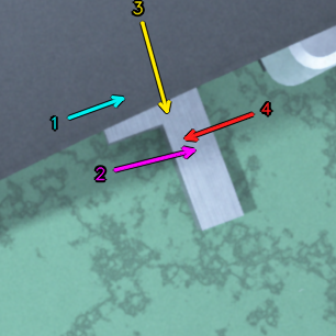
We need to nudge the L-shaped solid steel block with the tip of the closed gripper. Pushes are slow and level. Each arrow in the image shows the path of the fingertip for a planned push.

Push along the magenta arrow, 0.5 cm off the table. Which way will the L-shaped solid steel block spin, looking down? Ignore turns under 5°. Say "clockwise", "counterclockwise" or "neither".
counterclockwise
